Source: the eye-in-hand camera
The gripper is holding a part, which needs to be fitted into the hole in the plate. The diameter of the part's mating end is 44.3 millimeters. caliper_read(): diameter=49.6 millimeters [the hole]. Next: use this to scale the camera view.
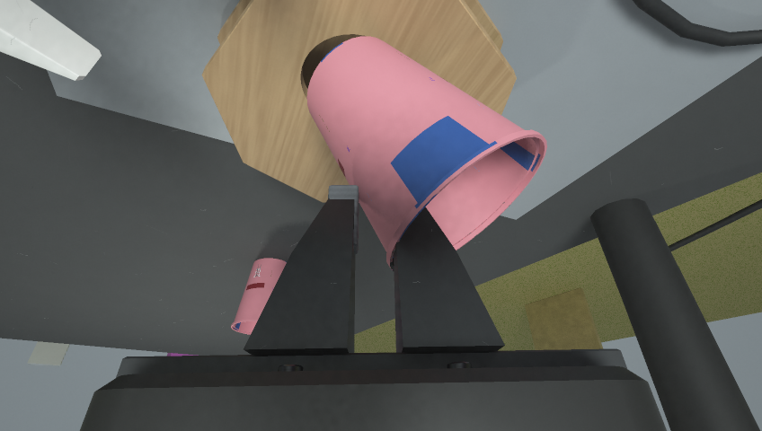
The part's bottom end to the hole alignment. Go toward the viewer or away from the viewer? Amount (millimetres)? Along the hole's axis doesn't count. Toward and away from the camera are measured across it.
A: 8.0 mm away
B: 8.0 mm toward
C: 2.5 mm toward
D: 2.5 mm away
A
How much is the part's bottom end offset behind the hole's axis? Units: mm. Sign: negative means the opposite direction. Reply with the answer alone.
-8.0
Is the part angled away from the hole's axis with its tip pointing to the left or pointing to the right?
Left
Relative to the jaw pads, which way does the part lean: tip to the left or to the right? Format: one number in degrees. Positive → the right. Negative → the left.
-32
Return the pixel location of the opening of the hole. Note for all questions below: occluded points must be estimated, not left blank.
[354, 85]
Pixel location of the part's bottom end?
[353, 87]
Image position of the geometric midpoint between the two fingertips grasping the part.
[373, 190]
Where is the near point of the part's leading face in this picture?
[354, 37]
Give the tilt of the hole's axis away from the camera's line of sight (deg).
37 degrees
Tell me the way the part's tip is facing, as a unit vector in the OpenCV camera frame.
[-0.55, -0.72, 0.43]
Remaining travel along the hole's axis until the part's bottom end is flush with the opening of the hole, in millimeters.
12.0 mm
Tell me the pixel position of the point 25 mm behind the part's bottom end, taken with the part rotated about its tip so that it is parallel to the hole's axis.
[352, 128]
